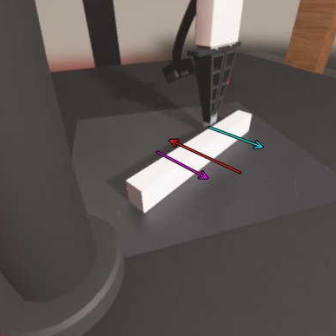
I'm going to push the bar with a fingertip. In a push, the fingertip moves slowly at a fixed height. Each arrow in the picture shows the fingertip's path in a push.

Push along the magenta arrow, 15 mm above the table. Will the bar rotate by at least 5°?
Yes
